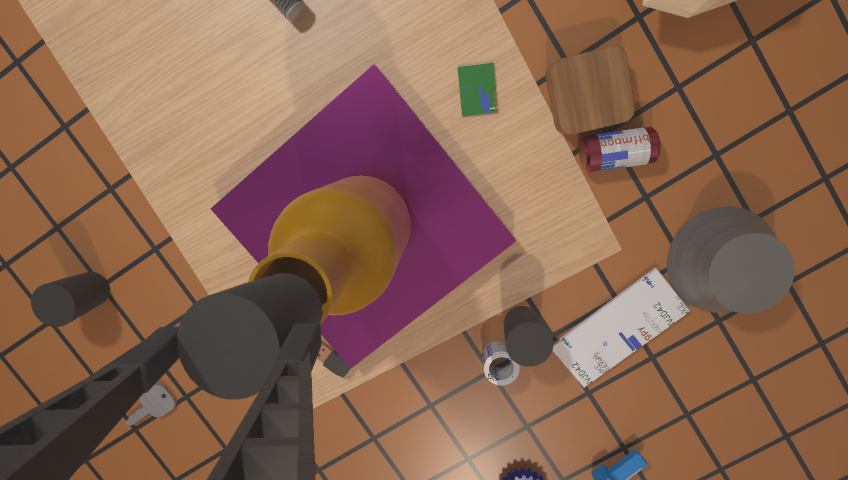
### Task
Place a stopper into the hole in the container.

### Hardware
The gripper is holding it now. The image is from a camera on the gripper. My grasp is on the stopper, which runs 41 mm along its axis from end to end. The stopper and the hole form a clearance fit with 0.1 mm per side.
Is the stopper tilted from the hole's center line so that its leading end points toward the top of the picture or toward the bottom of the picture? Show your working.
Leading end at (287,309)
30 mm back along its center line: (246,335)
If it were straight, that would be at (256,341)
The difference has a component of 5.6 px toward the top of the picture
At about 3.19 px/mm, that's 5.6 / 3.19 = 1.8 mm
Its tail end leans asin(1.8 / 30) = 3° that way, so its leading end points toward the bottom of the picture
So: Down
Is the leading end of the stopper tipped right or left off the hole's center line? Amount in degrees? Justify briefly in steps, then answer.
Leading end at (287,309)
30 mm back along its center line: (246,335)
If it were straight, that would be at (256,341)
The difference has a component of 9.9 px left
At about 3.3 px/mm, that's 9.9 / 3.3 = 3.0 mm
Its tail end leans asin(3.0 / 30) = 6° that way, so its leading end points right
So: Right, 6°
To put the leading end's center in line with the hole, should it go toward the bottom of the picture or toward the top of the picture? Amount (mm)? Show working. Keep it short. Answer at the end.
Leading end at (287,309), hole at (289,294)
Gap along the axis ≈ 13.3 mm
Pushed straight in, it lands at (297,298)
Its miss has a component of 3.6 px toward the bottom of the picture
Scale that way ≈ 2.56 px/mm
Offset = 3.6 / 2.56 = 1.4 mm
So: Up, 1.4 mm
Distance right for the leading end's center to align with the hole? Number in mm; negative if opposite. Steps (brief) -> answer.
Leading end at (287,309), hole at (289,294)
Gap along the axis ≈ 13.3 mm
Pushed straight in, it lands at (297,298)
Its miss has a component of 8.3 px right
Scale that way ≈ 2.62 px/mm
Offset = 8.3 / 2.62 = 3.2 mm
So: -3.2
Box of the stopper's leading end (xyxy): [252, 273, 322, 345]
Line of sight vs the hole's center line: 24°
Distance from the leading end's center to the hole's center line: 3.5 mm
